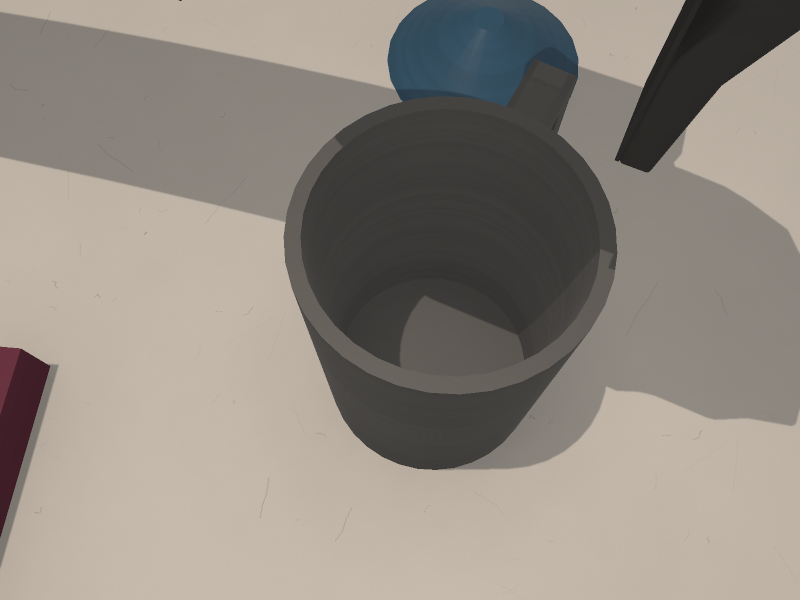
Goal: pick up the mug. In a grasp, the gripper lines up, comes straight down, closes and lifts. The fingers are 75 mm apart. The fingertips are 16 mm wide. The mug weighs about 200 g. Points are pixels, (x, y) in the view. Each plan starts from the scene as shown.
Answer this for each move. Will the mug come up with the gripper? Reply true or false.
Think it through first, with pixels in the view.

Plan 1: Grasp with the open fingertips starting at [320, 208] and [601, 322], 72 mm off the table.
Way in: clear.
The fingers overlap it by 27 mm from their tips.
Width at the pads: 67 mm
Once gripped, the pads press on it head-on.
Weight: about 200 g
Center of mass: [447, 303], 3 mm horizontally from the middle of where it's gripped
The pads can hold that.
Answer: true

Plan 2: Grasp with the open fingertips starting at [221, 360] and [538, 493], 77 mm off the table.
Way in: clear.
The fingers overlap it by 21 mm from their tips.
They meet a corner or a slope.
That's too steep for friction to hold.
Answer: false
